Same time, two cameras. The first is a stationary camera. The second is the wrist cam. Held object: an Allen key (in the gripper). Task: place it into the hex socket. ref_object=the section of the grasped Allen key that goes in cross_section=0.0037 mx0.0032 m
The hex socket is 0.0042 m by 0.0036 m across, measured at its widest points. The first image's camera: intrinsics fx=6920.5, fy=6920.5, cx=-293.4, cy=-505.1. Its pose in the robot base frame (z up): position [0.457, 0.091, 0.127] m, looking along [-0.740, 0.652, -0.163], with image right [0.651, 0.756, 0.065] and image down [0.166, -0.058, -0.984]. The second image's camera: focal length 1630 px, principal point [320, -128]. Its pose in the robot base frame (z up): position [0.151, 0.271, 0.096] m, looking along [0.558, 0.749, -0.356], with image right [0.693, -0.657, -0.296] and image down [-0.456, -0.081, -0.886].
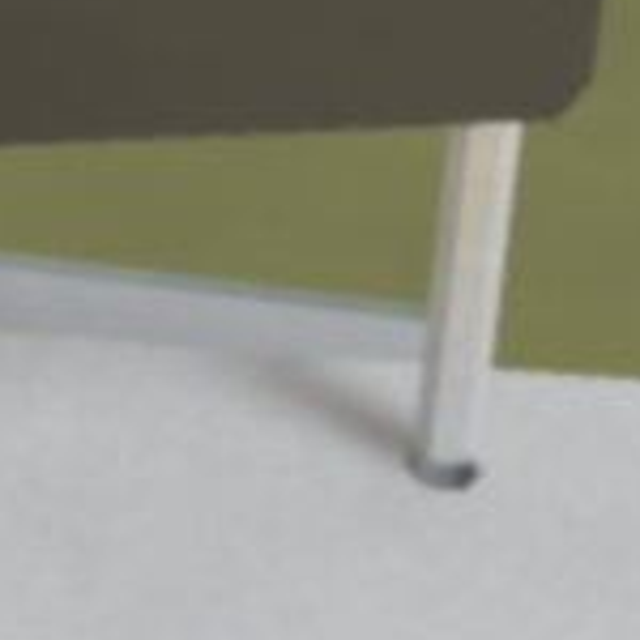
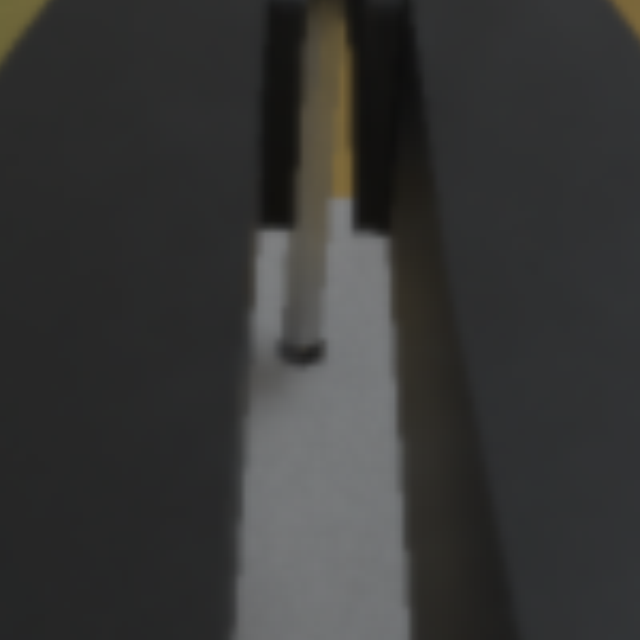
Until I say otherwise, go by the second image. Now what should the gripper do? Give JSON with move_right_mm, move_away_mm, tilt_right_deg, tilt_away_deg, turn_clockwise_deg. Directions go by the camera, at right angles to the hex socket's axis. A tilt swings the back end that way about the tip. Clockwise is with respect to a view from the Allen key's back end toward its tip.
{"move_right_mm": 0.1, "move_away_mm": -0.1, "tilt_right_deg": 0, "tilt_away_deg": 0, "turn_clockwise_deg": 0}
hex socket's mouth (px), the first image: [442, 467]
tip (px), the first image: [445, 447]
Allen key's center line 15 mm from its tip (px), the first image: [472, 228]
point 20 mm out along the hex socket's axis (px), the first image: [478, 172]
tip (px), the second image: [301, 336]
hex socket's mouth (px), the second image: [301, 349]
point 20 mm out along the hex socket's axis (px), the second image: [314, 139]
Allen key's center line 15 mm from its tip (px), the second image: [311, 180]
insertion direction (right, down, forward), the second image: [-0.05, 0.93, 0.37]
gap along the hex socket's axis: 1 mm
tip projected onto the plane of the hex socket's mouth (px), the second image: [300, 348]
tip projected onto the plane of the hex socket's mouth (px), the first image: [443, 465]
